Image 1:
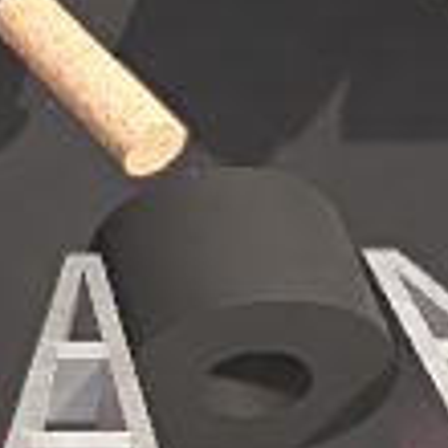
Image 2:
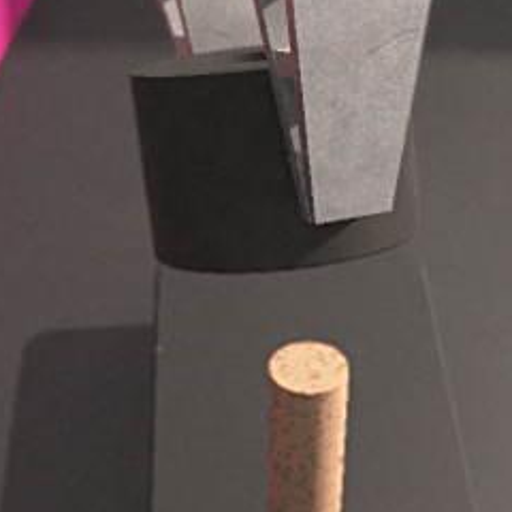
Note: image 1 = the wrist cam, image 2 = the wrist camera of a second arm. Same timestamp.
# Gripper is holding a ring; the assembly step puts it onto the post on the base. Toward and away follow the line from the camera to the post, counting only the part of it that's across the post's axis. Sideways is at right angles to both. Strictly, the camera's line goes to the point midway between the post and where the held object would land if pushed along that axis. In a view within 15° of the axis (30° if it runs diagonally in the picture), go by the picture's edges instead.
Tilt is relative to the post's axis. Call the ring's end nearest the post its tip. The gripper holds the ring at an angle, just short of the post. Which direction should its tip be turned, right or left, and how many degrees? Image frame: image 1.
Left, 19 degrees

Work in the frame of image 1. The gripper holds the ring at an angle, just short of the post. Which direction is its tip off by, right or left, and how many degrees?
Right, 19 degrees

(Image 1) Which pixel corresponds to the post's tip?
(155, 148)

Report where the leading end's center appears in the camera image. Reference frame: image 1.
(210, 250)

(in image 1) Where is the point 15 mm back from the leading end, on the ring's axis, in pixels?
(243, 350)

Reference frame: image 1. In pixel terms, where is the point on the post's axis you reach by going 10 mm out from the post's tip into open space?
(205, 199)

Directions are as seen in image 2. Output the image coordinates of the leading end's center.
(286, 239)

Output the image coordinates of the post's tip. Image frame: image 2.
(308, 367)

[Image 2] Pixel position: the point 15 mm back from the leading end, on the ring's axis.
(271, 100)

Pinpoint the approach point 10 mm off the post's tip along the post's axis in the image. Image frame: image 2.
(311, 297)

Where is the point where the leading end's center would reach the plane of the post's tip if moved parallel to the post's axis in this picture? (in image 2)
(284, 352)

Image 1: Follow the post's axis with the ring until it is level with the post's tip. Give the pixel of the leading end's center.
(130, 166)

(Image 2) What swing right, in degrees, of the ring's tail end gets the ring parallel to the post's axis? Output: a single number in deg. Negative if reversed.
8
